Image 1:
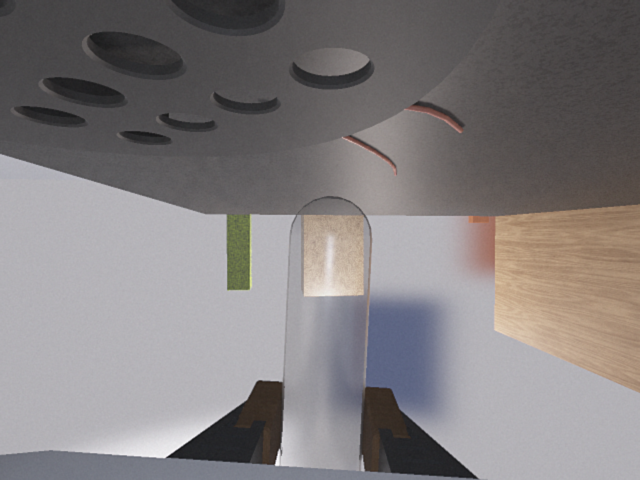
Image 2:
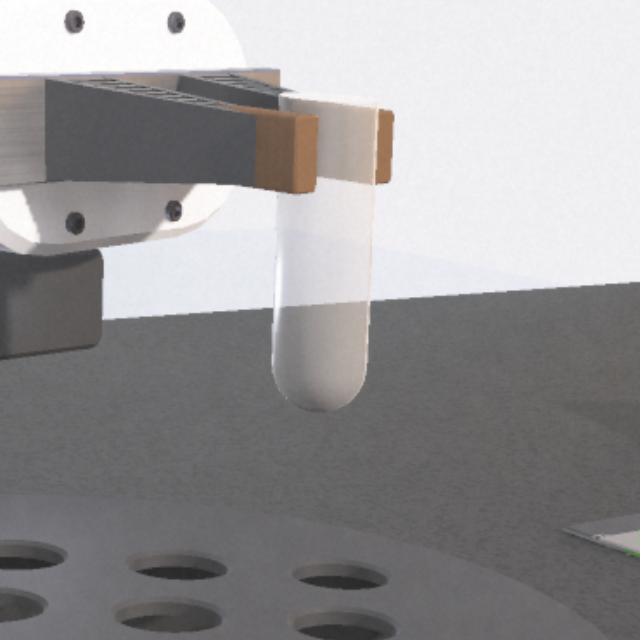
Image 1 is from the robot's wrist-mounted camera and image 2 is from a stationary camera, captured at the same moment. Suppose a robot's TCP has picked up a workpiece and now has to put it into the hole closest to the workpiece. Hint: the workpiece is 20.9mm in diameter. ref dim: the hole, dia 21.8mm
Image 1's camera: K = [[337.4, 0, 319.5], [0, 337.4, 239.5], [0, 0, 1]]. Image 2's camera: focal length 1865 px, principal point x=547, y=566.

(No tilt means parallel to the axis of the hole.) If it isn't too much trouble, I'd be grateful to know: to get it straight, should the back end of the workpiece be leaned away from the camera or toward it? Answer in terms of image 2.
Away
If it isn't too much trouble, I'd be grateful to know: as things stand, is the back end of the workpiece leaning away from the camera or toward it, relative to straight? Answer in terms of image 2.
Toward
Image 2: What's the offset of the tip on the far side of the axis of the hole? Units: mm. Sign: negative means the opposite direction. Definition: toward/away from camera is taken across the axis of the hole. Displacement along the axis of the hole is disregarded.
5.3
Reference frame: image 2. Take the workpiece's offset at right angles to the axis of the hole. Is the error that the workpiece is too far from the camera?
Yes
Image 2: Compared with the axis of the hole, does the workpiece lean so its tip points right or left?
right
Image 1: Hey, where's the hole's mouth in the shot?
x=331, y=71
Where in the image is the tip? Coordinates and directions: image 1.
x=332, y=197
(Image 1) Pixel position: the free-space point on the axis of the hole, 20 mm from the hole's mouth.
x=331, y=143
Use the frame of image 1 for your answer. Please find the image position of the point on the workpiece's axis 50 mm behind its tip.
x=323, y=393
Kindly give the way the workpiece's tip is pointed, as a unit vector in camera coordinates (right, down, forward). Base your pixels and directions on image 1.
[0.05, -1.00, -0.01]
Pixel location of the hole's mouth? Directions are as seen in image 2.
x=340, y=573
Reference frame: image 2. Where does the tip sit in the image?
x=317, y=410
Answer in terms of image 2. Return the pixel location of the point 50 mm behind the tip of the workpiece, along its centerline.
x=326, y=183
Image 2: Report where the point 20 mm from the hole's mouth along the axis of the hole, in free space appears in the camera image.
x=346, y=488
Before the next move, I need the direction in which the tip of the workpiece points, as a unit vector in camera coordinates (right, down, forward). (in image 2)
[-0.07, 0.95, 0.31]
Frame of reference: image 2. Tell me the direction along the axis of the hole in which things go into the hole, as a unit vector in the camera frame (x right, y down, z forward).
[-0.10, 0.96, 0.27]
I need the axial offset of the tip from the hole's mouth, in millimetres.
36.0 mm
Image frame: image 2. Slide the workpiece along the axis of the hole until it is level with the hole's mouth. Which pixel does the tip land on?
x=307, y=564
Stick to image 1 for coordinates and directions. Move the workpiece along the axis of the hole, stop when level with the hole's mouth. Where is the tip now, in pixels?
x=332, y=53
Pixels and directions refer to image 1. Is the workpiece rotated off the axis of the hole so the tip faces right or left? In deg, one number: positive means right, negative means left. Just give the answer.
3
